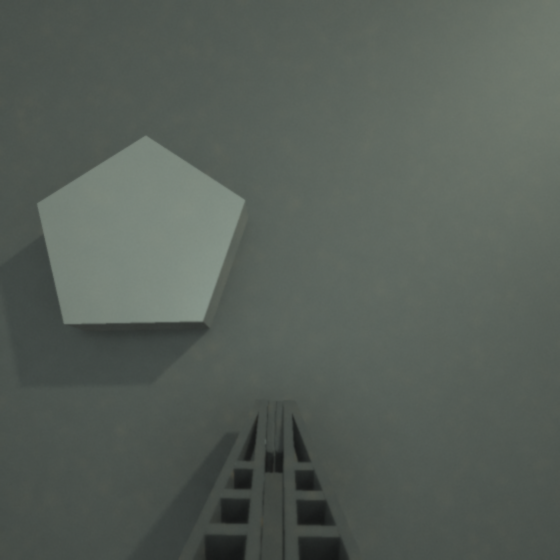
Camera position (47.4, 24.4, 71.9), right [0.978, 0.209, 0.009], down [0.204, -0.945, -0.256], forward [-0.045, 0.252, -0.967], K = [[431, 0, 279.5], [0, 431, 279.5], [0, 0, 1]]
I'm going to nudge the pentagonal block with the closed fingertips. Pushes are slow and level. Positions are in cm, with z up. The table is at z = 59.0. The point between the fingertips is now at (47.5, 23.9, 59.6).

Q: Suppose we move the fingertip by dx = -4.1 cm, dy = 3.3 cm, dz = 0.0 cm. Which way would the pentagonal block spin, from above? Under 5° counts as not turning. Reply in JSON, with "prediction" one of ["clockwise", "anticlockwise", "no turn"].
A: {"prediction": "no turn"}
